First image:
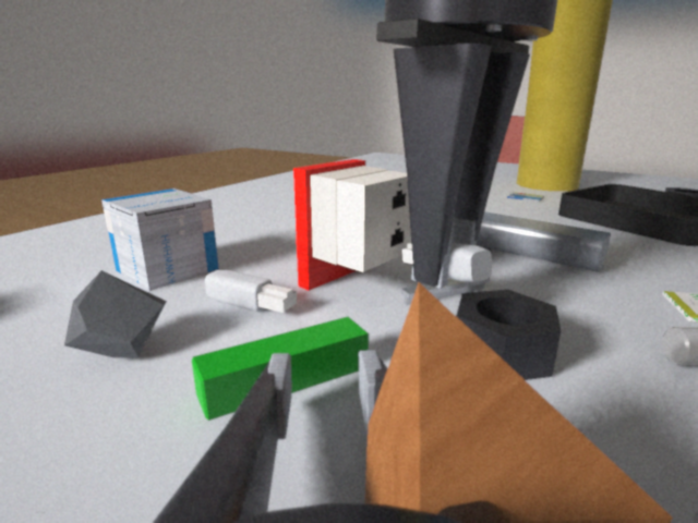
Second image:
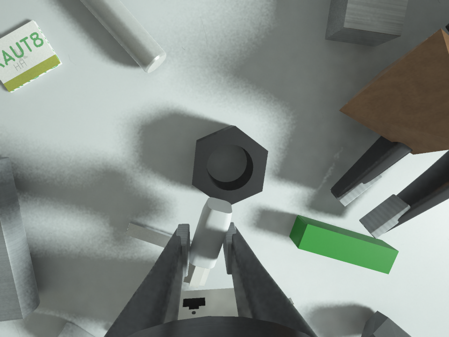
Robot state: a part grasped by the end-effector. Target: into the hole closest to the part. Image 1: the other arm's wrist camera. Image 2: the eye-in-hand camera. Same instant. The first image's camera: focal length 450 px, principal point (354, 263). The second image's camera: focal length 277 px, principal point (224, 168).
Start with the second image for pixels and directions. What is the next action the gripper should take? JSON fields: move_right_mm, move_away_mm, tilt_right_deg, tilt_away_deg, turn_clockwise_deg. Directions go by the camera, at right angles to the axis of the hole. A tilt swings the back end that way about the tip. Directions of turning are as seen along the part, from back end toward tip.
{"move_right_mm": -0.3, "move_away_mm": -5.9, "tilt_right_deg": -17, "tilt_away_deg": 12, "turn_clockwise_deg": -1}
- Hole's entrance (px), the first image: (397, 238)
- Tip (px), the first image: (411, 253)
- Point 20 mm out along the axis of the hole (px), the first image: (430, 247)
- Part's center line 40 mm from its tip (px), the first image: (467, 263)
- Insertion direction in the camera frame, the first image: [-0.75, -0.24, 0.61]
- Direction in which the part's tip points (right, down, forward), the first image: [-0.51, -0.13, 0.85]
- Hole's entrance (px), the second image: (194, 302)
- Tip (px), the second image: (193, 279)
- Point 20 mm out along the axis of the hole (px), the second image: (193, 267)
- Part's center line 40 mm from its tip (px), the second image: (215, 218)
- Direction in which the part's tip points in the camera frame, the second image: [-0.30, 0.90, 0.32]
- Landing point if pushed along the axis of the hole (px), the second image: (194, 295)
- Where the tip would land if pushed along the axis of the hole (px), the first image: (396, 249)
